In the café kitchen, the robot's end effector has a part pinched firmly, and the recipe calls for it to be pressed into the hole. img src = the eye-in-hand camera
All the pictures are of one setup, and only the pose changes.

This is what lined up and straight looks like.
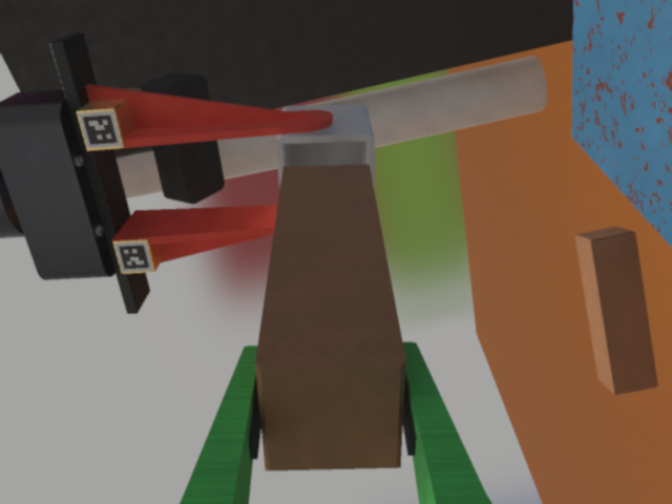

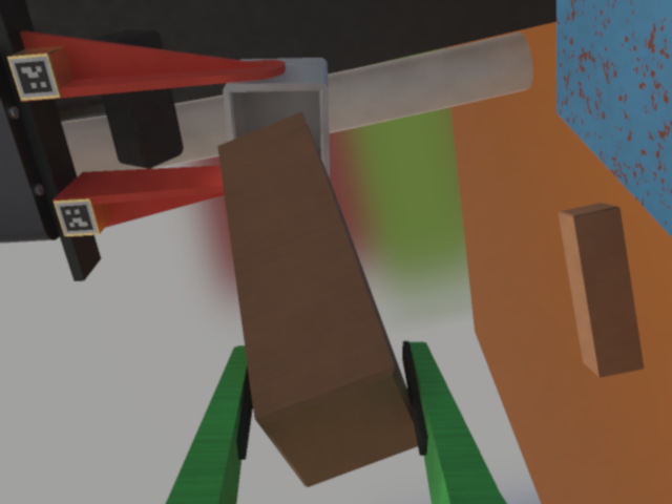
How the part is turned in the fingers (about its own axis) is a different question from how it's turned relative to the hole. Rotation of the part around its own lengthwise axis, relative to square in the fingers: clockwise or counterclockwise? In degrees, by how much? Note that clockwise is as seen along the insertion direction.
Counterclockwise, 18 degrees
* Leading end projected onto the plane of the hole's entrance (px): (278, 146)

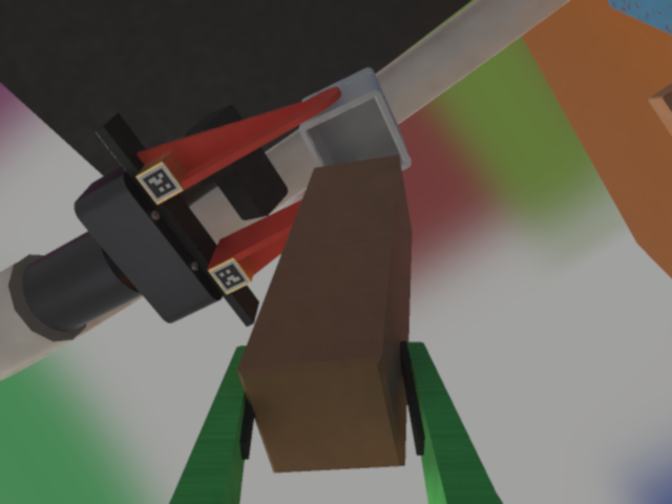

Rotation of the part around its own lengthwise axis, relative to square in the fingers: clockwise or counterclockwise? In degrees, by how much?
Counterclockwise, 11 degrees
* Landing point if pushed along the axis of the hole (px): (357, 152)

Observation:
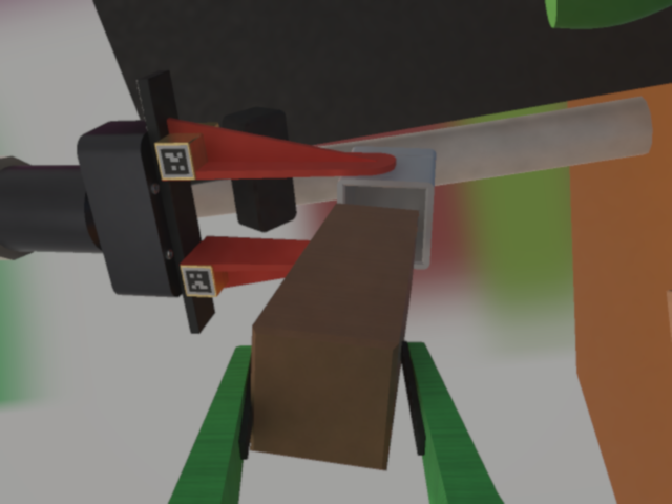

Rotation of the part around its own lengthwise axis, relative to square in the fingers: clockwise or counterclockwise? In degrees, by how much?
Clockwise, 4 degrees
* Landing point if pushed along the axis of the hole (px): (379, 225)

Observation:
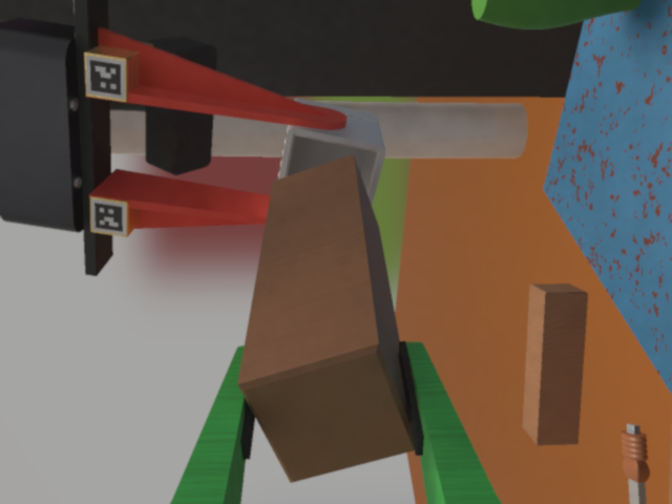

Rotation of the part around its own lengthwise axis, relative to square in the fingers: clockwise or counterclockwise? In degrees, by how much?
Counterclockwise, 18 degrees
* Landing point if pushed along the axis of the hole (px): (326, 188)

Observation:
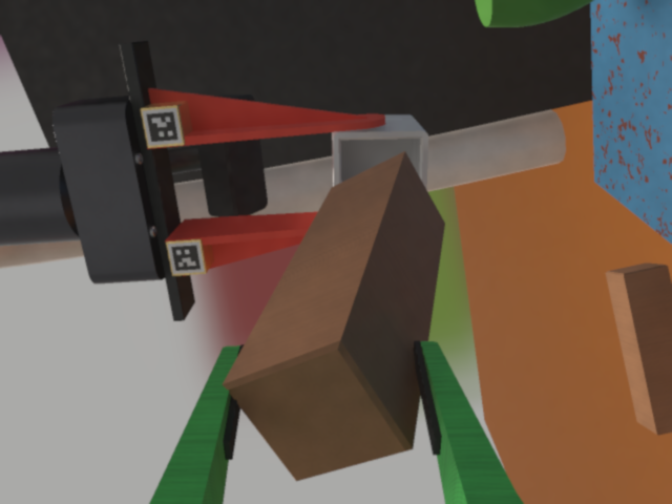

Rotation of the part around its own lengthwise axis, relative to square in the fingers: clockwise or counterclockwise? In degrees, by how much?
Counterclockwise, 30 degrees
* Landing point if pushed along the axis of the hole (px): (381, 184)

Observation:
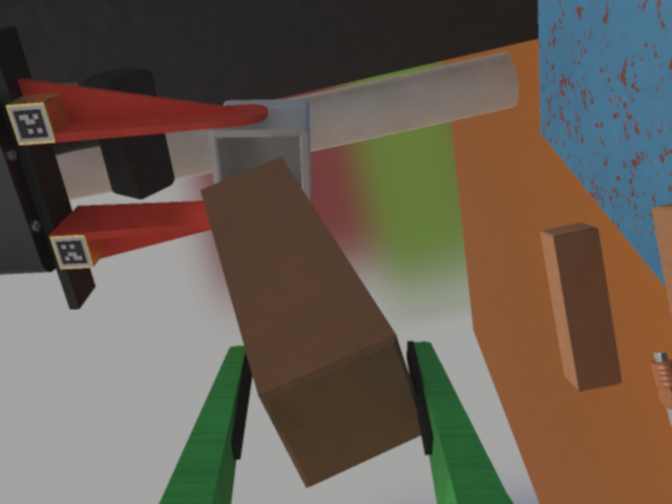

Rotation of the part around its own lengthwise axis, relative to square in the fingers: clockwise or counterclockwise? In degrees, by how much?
Counterclockwise, 17 degrees
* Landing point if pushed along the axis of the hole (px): (261, 182)

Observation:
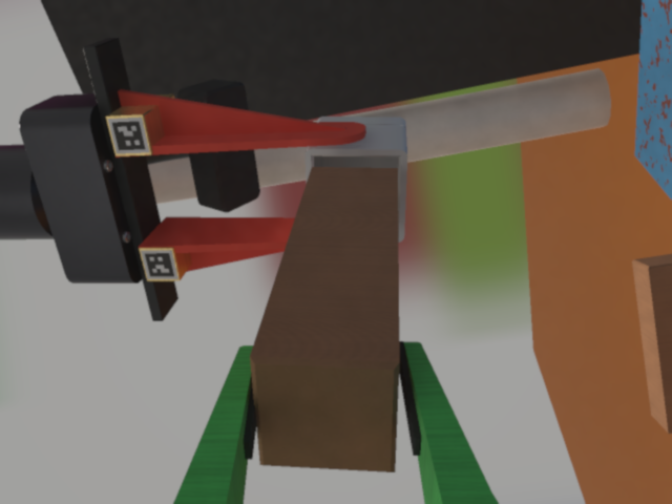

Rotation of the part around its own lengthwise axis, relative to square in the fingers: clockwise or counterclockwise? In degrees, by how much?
0 degrees
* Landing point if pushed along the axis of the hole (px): (355, 196)
